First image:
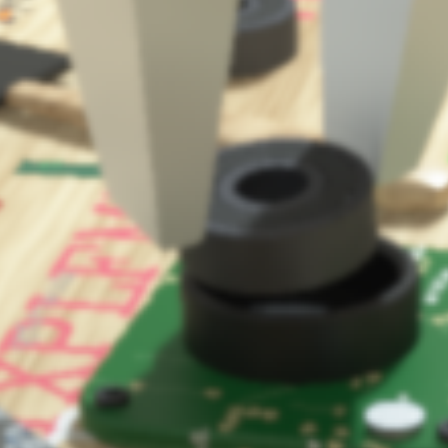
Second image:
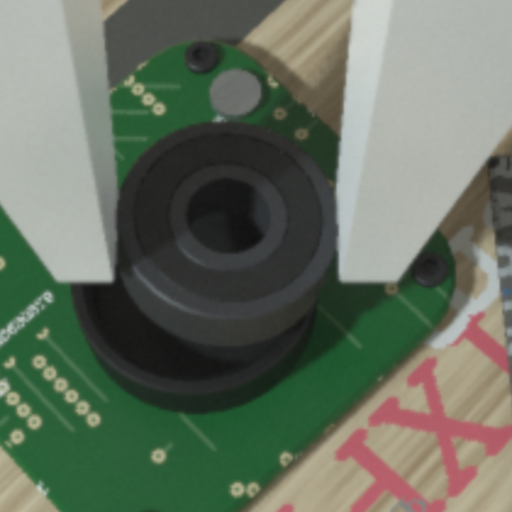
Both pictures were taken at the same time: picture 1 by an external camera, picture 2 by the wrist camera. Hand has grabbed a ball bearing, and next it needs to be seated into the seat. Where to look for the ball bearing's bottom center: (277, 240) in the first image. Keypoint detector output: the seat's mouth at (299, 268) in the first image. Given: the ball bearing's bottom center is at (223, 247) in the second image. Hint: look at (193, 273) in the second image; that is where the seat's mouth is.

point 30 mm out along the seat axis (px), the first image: (293, 39)

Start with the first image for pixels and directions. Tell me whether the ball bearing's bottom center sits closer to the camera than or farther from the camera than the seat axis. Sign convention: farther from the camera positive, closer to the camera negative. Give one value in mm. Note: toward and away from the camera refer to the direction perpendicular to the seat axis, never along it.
-2.9
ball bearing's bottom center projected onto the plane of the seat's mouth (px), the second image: (225, 264)
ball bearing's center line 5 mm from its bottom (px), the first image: (273, 205)
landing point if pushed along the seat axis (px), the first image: (278, 279)
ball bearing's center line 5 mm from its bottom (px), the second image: (226, 227)
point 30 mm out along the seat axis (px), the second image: (173, 159)

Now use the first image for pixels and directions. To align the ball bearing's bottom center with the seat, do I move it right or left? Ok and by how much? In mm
2.6 mm right

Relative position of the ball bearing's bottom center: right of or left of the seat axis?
left

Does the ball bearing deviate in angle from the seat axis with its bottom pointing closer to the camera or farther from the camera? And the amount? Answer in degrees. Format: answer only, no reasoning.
7° farther

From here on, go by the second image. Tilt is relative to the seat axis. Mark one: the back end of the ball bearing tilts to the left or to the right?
right

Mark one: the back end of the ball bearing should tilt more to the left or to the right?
left
